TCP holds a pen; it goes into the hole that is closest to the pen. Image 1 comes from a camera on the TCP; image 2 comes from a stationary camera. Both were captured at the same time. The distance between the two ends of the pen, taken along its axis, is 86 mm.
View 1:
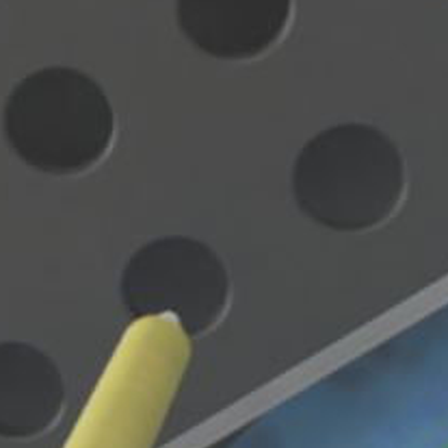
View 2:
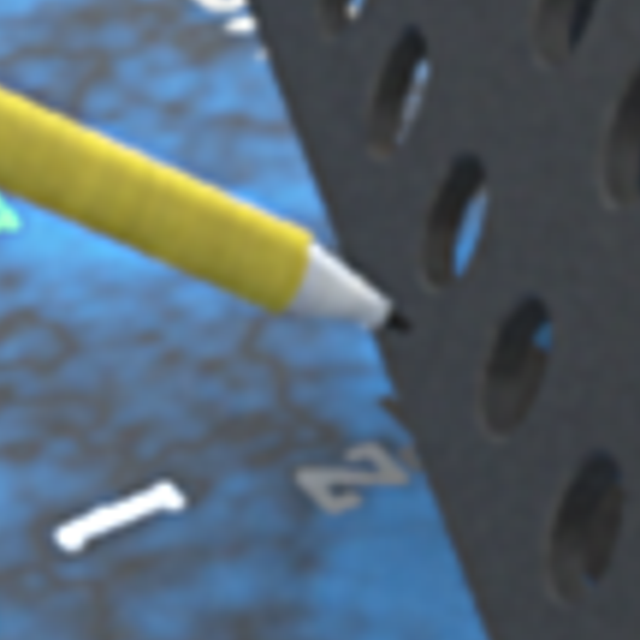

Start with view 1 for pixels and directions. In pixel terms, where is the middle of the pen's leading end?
(173, 313)
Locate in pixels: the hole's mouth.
(176, 290)
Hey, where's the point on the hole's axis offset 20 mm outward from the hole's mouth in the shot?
(170, 346)
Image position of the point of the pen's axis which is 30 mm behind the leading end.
(127, 409)
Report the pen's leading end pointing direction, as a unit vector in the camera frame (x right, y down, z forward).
[0.21, -0.35, 0.91]
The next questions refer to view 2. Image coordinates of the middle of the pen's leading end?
(411, 328)
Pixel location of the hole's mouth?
(512, 366)
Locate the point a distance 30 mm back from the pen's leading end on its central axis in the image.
(103, 188)
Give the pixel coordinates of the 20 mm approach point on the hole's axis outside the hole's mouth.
(316, 302)
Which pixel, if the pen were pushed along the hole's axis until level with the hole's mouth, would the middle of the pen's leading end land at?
(516, 363)
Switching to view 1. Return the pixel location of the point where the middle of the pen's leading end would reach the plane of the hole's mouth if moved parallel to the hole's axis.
(176, 283)
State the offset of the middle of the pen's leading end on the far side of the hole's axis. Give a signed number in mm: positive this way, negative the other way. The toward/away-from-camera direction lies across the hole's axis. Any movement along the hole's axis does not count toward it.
-1
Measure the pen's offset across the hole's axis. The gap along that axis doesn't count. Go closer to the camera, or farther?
Farther.
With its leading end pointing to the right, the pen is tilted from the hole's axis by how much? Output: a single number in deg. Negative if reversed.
7
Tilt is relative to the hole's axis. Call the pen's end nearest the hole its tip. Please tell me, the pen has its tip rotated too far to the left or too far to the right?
Too far to the right.
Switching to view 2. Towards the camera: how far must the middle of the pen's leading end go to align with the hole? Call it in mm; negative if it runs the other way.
-1
